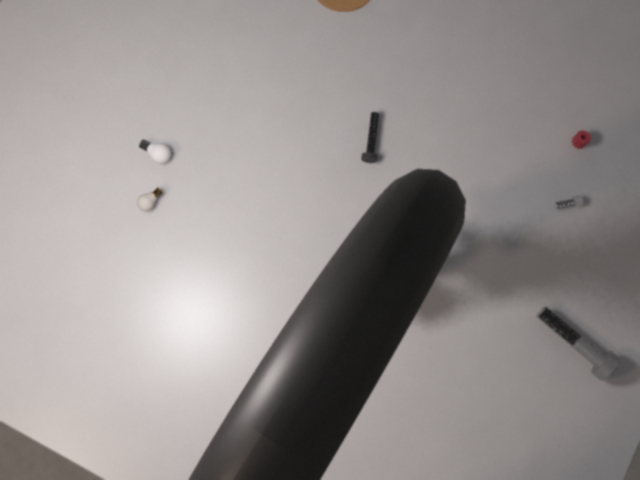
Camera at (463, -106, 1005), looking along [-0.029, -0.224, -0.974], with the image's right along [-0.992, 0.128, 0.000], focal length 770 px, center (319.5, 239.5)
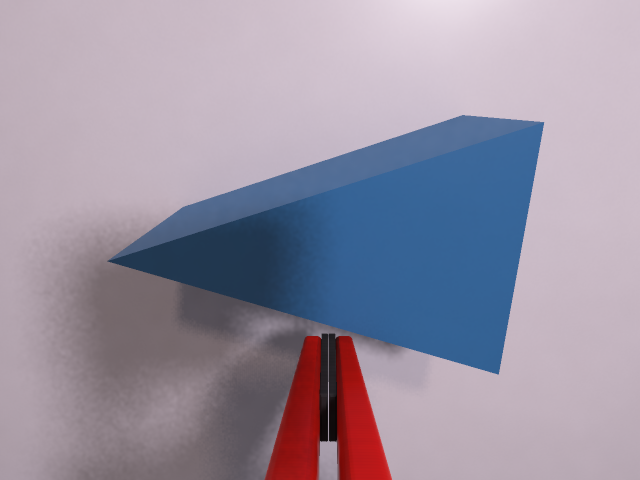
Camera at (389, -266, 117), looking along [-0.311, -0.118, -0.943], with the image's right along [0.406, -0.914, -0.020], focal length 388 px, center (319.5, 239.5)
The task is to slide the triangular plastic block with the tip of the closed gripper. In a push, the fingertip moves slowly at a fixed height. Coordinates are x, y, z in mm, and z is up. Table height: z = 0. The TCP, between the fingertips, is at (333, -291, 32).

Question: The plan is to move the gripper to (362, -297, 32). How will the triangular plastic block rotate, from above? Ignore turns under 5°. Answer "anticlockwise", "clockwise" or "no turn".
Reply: anticlockwise

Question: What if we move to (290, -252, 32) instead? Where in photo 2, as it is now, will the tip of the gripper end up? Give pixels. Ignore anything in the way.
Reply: (139, 421)

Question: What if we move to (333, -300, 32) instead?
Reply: (359, 365)

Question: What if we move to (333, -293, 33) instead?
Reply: (333, 359)
